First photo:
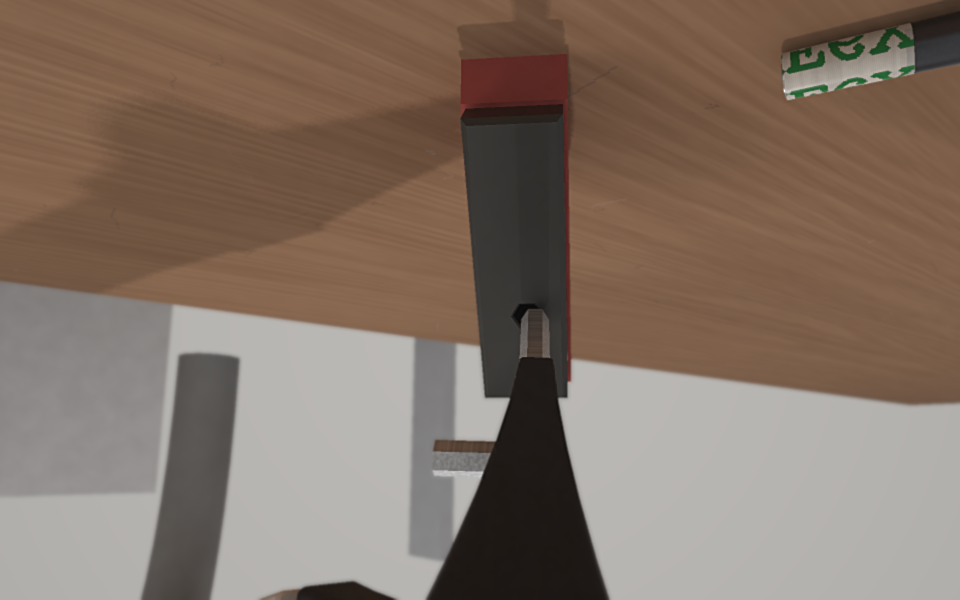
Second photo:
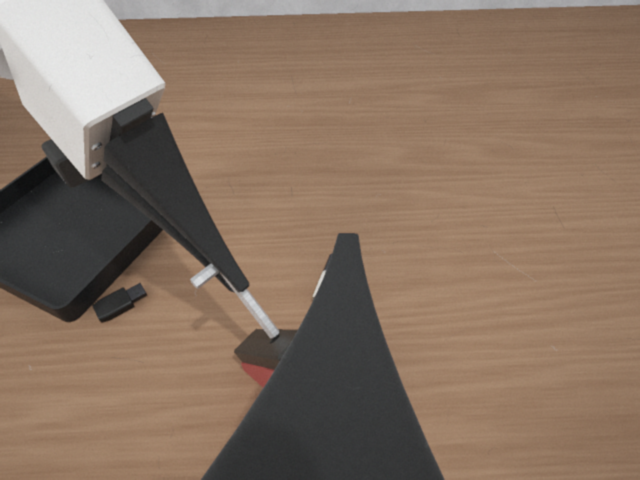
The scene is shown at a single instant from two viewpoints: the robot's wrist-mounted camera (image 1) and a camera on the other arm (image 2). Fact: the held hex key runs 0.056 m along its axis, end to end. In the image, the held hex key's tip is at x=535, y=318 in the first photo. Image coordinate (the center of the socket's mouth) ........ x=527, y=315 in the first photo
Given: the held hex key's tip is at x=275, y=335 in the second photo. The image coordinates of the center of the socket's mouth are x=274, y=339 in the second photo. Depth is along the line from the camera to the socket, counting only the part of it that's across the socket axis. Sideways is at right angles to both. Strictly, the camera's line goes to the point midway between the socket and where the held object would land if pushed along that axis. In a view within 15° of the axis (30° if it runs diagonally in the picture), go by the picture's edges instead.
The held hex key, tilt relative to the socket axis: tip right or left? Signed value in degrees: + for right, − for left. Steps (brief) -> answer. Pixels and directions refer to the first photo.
Tip at x=535, y=318
10 mm back along its center line: x=534, y=339
If it were straight, that would be at x=533, y=339
The difference has a component of 1.3 px right
At about 4.23 px/mm, that's 1.3 / 4.23 = 0.3 mm
Its tail end leans asin(0.3 / 10) = 2° that way, so its tip points left
So: -2

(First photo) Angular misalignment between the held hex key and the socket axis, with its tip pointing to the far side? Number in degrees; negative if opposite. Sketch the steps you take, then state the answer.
If it were straight, the held hex key would be seen about 29° from end-on
It's seen about 30° from end-on
Its tail end leans 30 - 29 = 1° to the far side, so its tip points to the near side
So: -1

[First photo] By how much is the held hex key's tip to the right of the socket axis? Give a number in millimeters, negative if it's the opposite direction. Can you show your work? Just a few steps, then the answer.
Tip at x=535, y=318, socket at x=527, y=315
Gap along the axis ≈ 1.4 mm
Pushed straight in, it lands at x=535, y=315
Its miss has a component of 7.9 px right
Scale that way ≈ 3.99 px/mm
Offset = 7.9 / 3.99 = 2.0 mm
So: +2.0
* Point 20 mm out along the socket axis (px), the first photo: x=523, y=358
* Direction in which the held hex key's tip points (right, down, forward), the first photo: [0.06, -0.50, 0.86]
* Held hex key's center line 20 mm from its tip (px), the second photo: x=254, y=308
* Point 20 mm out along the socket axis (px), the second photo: x=253, y=313
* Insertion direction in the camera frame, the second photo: [0.59, 0.79, 0.17]
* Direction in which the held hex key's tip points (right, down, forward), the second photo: [0.57, 0.80, 0.17]
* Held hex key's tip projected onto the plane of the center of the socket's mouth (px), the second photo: x=276, y=336
